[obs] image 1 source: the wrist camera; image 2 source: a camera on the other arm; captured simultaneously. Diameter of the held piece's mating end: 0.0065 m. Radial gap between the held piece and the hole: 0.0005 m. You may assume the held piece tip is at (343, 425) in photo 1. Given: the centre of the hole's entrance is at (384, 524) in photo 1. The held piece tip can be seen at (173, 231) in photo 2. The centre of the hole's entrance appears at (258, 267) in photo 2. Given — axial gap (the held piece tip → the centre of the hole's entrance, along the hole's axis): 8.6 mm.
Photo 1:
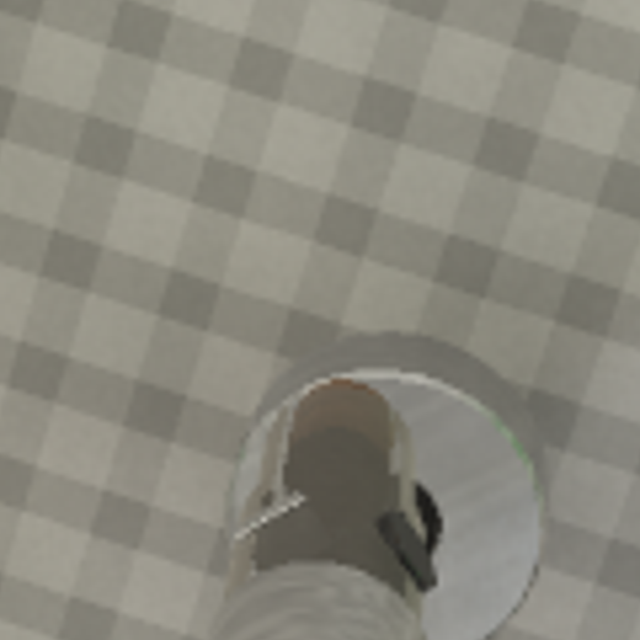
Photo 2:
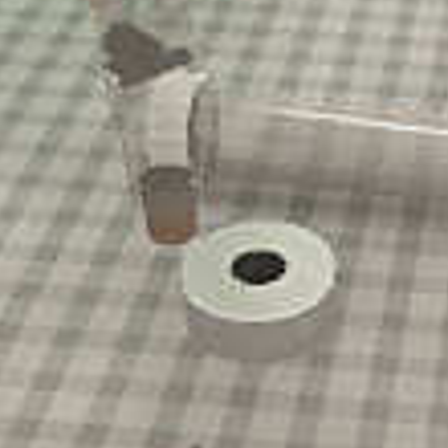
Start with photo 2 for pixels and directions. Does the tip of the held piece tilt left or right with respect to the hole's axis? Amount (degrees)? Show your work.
Tip at (173, 231)
20 mm back along its center line: (152, 88)
If it were straight, that would be at (151, 93)
The difference has a component of 1.3 px right
At about 8.73 px/mm, that's 1.3 / 8.73 = 0.1 mm
Its tail end leans asin(0.1 / 20) = 0° that way
=> 0 deg
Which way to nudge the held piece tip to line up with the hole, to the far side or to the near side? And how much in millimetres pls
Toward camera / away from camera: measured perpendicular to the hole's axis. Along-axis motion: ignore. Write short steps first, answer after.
Photo 2: tip at (173, 231), hole at (258, 267)
Photo 1: tip at (343, 425), hole at (384, 524)
Let g be the gap along the axis, d the offset away from photo 2's camera, and s the offset to the right in photo 2
s ≈ -10.4 mm
In photo 2 it looks 5.3 mm out along the axis: 0.79 g + 0.62 d + 0.02 s = 5.3
In photo 1 it looks -3.7 mm across the axis (right is positive): 0.98 d + 0.18 s = -3.7
Solving: g = 8.4 mm, d = -1.9 mm
=> Far side, 1.9 mm
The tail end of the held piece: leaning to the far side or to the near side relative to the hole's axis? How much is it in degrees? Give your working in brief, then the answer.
Tip at (173, 231)
20 mm back along its center line: (152, 88)
If it were straight, that would be at (151, 93)
The difference has a component of 4.9 px to the far side
At about 4.46 px/mm, that's 4.9 / 4.46 = 1.1 mm
Its tail end leans asin(1.1 / 20) = 3° that way, so its tip points to the near side
=> Far side, 3 deg
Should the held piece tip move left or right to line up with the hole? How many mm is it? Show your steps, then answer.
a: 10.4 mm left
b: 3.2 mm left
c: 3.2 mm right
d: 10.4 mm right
Tip at (173, 231), hole at (258, 267)
Gap along the axis ≈ 8.6 mm
Pushed straight in, it lands at (181, 284)
Its miss has a component of 78.7 px left
Scale that way ≈ 7.56 px/mm
Offset = 78.7 / 7.56 = 10.4 mm
=> d
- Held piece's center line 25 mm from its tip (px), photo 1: (322, 608)
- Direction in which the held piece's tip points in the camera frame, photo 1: [0.06, -0.22, 0.97]
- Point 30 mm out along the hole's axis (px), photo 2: (239, 67)
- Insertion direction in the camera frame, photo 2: [-0.03, 0.71, 0.71]
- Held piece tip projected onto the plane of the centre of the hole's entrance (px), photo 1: (355, 376)
